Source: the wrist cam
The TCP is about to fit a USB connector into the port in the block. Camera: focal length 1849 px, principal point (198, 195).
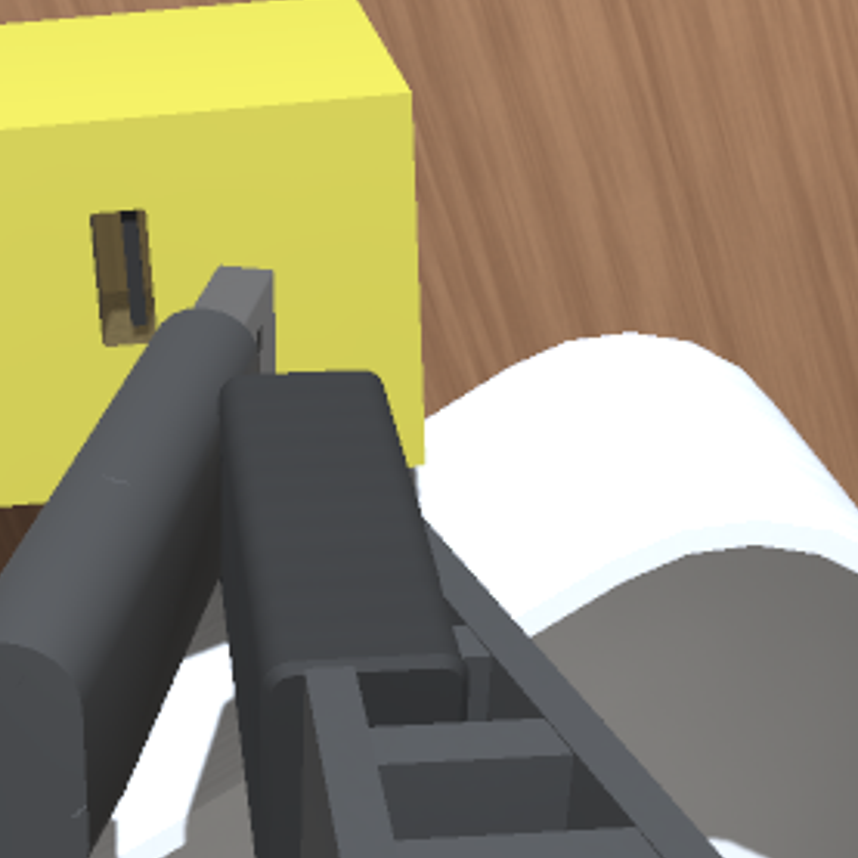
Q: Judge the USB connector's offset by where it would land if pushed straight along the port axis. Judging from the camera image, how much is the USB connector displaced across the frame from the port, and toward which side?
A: 9.2 mm toward the right
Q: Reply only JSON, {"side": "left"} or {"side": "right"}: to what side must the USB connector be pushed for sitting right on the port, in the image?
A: {"side": "left"}
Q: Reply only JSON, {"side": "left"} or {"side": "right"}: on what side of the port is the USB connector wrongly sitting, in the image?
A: {"side": "right"}
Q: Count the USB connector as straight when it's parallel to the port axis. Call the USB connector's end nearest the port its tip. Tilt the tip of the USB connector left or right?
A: Left
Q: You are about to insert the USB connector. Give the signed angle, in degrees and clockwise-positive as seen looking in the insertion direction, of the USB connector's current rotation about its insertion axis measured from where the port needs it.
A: +4°
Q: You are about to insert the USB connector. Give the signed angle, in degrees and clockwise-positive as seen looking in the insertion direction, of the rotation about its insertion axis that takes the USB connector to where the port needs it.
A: -4°
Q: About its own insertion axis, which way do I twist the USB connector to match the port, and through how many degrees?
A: Counterclockwise, through 4 degrees.
